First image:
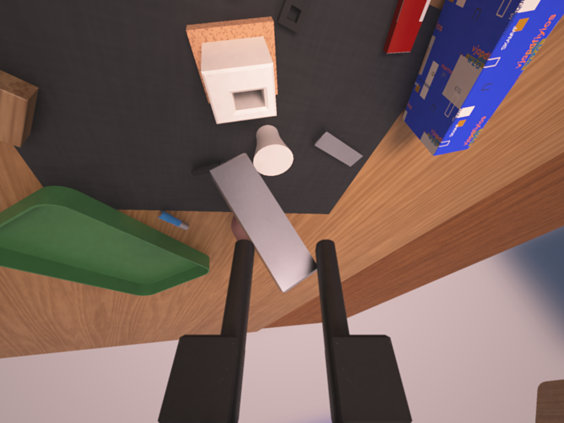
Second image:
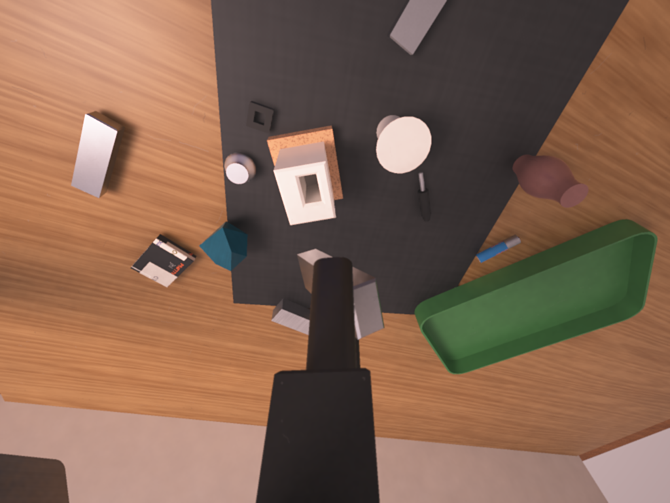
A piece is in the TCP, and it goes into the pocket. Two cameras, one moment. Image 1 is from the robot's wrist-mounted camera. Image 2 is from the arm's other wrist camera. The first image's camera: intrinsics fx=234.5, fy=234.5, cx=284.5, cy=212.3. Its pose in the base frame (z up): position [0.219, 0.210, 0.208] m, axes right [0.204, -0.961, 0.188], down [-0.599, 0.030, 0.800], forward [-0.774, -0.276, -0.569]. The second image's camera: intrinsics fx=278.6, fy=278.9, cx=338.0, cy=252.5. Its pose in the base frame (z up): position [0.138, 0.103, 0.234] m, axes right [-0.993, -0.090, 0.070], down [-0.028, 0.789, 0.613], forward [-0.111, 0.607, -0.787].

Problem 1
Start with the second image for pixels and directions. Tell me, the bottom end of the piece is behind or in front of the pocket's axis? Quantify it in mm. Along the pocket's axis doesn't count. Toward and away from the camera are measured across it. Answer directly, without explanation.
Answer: behind, 17.1 mm

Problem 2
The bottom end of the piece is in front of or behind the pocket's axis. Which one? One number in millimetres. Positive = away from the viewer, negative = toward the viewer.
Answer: 17.1

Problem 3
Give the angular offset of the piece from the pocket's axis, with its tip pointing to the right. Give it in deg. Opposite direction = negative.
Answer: -17

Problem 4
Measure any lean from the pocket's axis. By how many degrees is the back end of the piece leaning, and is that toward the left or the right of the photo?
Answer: 17°, toward the right.

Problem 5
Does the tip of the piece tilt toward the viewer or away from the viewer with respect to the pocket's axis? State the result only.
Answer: away

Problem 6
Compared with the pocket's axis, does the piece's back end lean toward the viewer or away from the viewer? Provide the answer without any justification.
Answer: toward
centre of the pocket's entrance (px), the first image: [249, 101]
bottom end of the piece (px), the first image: [227, 165]
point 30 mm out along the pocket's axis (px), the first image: [254, 128]
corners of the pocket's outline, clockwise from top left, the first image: [232, 94], [264, 90], [265, 108], [235, 112]
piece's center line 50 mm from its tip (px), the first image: [281, 251]
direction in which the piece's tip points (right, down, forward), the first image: [-0.53, -0.84, 0.13]
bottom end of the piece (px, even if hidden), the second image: [309, 268]
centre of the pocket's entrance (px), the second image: [310, 190]
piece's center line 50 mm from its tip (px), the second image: [348, 295]
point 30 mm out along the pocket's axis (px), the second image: [310, 212]
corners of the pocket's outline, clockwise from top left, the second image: [298, 177], [316, 174], [322, 202], [305, 205]
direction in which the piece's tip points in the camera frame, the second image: [-0.39, -0.17, 0.91]
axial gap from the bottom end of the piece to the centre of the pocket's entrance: 61.7 mm
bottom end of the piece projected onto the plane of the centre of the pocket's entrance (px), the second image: [310, 212]
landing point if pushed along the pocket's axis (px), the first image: [223, 100]

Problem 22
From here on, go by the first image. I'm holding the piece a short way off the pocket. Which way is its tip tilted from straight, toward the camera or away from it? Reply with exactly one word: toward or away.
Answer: toward

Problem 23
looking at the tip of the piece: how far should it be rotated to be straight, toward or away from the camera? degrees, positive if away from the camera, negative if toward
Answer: +24°
